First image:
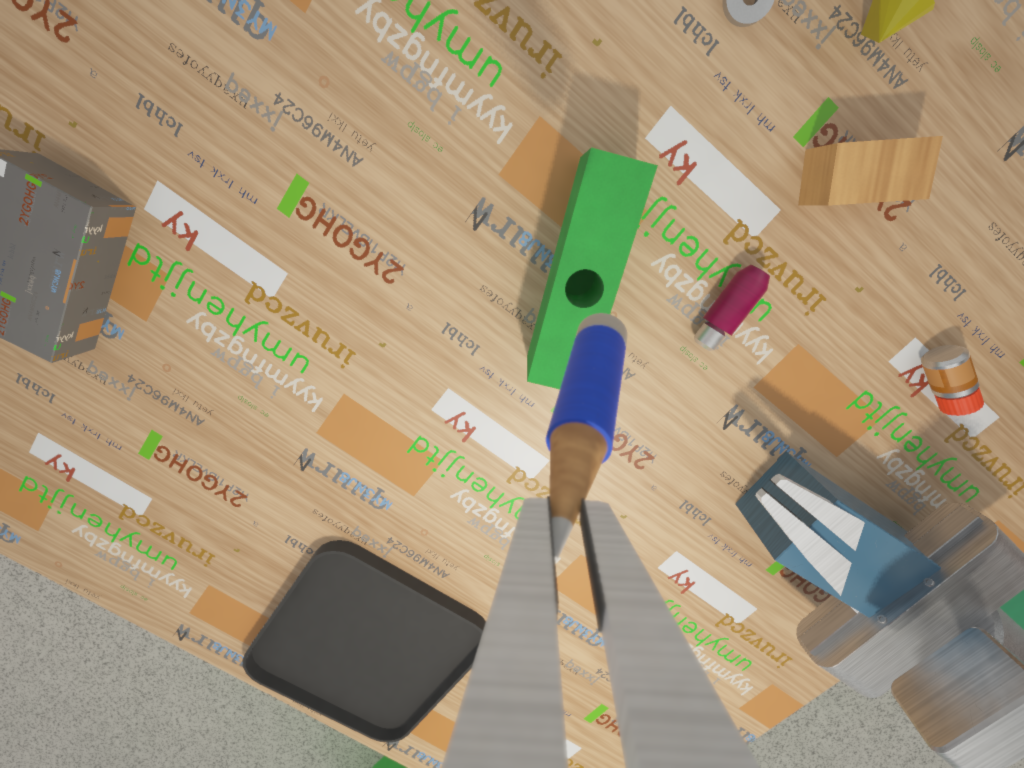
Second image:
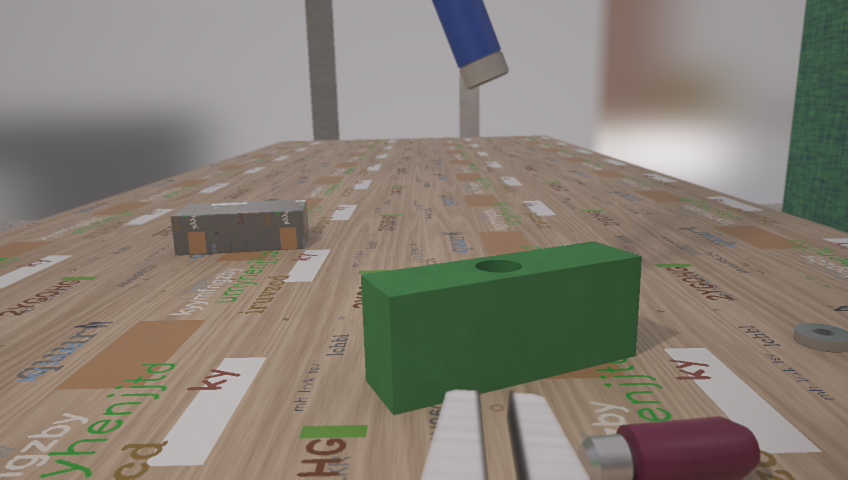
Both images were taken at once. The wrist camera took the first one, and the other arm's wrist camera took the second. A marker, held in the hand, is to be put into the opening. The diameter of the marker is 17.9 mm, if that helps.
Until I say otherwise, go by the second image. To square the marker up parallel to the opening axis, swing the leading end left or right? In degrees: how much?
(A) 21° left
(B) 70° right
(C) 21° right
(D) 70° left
A
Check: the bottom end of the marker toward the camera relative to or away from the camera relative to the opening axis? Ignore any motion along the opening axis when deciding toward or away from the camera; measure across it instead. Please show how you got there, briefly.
Leading end at (488, 81), opening at (498, 265)
Gap along the axis ≈ 74.9 mm
Pushed straight in, it lands at (488, 266)
Its miss has a component of 0.9 px toward the camera
Scale that way ≈ 0.65 px/mm
Offset = 0.9 / 0.65 = 1.4 mm
=> Toward
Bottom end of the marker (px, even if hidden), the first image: (602, 333)
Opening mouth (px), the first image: (584, 288)
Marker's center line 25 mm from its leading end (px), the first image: (593, 373)
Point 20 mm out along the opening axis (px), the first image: (589, 295)
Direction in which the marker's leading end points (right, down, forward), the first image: [0.26, -0.58, 0.77]
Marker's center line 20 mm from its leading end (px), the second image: (469, 32)
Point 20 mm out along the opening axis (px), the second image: (498, 219)
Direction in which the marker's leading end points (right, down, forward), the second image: [0.39, 0.90, 0.21]
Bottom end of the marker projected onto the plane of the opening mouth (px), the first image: (580, 296)
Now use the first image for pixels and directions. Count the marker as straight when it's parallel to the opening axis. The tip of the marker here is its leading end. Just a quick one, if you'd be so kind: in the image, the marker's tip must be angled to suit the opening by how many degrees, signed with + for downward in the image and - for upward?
+17°
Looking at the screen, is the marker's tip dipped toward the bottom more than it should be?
No
